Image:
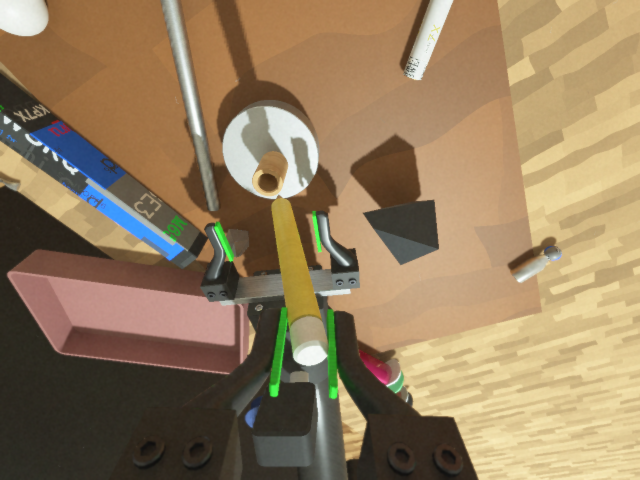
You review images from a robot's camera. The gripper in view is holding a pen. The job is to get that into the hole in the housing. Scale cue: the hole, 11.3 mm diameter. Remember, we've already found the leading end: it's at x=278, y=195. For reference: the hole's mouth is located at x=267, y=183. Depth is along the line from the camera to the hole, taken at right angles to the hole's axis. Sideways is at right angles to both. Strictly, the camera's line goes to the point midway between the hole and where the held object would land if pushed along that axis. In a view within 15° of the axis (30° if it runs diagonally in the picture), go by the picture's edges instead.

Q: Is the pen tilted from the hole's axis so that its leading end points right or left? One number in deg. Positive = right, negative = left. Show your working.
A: Leading end at x=278, y=195
50 mm back along its center line: x=288, y=243
If it were straight, that would be at x=261, y=250
The difference has a component of 22.7 px right
At about 2.32 px/mm, that's 22.7 / 2.32 = 9.8 mm
Its rear end leans asin(9.8 / 50) = 11° that way, so its leading end points left
Answer: -11
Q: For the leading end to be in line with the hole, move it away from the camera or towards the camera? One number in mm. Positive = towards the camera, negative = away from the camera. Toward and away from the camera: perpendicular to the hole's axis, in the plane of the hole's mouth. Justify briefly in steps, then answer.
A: Leading end at x=278, y=195, hole at x=267, y=183
Gap along the axis ≈ 3.2 mm
Pushed straight in, it lands at x=279, y=192
Its miss has a component of 4.5 px away from the camera
Scale that way ≈ 1.54 px/mm
Offset = 4.5 / 1.54 = 2.9 mm
Answer: +2.9
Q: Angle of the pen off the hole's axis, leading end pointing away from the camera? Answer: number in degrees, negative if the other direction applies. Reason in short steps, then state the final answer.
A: Leading end at x=278, y=195
50 mm back along its center line: x=288, y=243
If it were straight, that would be at x=261, y=250
The difference has a component of 13.1 px towards the camera
At about 1.78 px/mm, that's 13.1 / 1.78 = 7.4 mm
Its rear end leans asin(7.4 / 50) = 9° that way, so its leading end points away from the camera
Answer: +9
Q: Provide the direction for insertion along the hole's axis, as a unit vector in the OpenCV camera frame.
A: [0.04, -0.60, 0.80]
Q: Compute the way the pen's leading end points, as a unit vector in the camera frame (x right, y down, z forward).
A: [-0.20, -0.54, 0.82]
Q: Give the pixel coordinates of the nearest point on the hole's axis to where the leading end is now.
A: x=266, y=185
